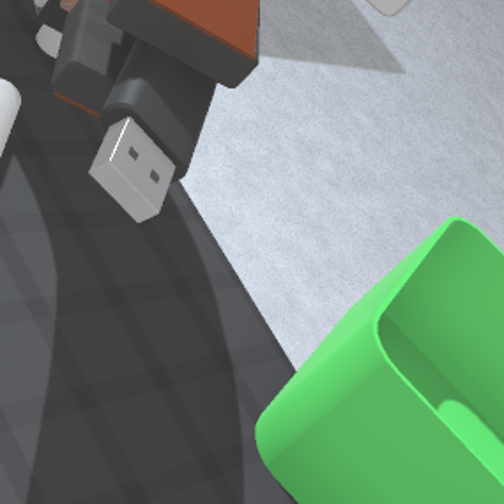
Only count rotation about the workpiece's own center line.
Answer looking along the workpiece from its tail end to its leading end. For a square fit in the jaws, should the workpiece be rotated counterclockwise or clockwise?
Clockwise

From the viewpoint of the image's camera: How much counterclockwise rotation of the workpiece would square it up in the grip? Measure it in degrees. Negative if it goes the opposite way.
16.9
